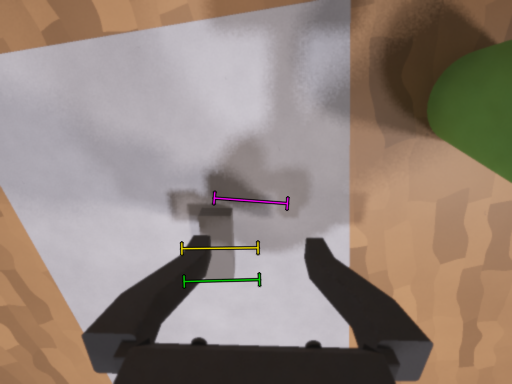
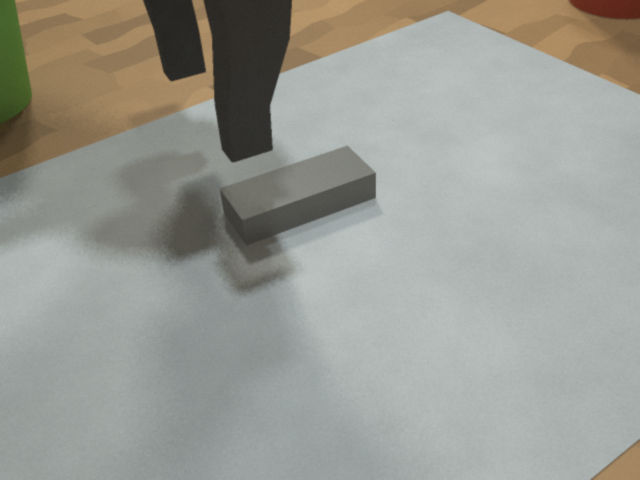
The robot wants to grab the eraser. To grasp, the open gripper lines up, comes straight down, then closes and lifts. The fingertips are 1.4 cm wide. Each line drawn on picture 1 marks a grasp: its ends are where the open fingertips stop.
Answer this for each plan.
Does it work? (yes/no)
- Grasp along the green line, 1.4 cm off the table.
no
